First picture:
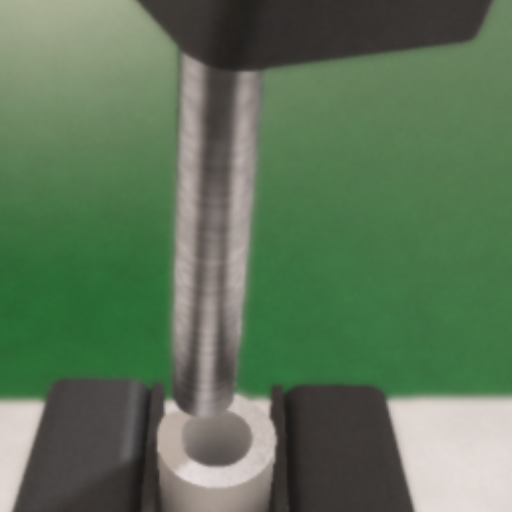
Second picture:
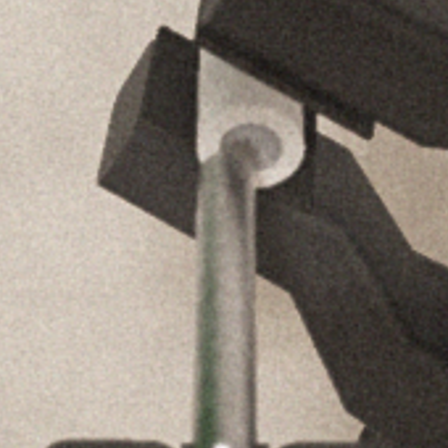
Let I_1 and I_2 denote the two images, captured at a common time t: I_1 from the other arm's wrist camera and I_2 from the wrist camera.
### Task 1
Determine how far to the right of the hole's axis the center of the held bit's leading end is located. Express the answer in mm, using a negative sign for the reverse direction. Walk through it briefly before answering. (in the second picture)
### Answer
Leading end at (226, 171), hole at (250, 148)
Gap along the axis ≈ 2.9 mm
Pushed straight in, it lands at (226, 148)
Its miss has a component of 24.4 px left
Scale that way ≈ 10.96 px/mm
Offset = 24.4 / 10.96 = 2.2 mm
=> -2.2
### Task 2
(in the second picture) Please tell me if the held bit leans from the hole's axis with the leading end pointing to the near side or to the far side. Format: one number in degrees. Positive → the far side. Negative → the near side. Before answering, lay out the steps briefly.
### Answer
If it were straight, the held bit would be seen about 43° from end-on
It's seen about 40° from end-on
Its rear end leans 43 - 40 = 3° to the near side, so its leading end points to the far side
=> 3
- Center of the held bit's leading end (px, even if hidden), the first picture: (202, 396)
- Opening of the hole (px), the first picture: (216, 437)
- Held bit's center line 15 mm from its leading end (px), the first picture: (210, 256)
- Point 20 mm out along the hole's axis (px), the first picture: (220, 256)
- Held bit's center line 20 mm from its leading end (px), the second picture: (225, 336)
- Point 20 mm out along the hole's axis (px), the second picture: (252, 314)
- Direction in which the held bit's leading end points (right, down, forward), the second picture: [-0.01, -0.80, 0.60]
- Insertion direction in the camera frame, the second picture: [-0.01, -0.82, 0.57]
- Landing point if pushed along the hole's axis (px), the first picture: (202, 418)
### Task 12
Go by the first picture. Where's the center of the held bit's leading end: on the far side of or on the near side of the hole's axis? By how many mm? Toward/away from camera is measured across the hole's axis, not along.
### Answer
Far side, 1.9 mm
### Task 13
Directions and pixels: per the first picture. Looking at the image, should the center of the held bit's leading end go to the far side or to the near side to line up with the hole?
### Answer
Near side
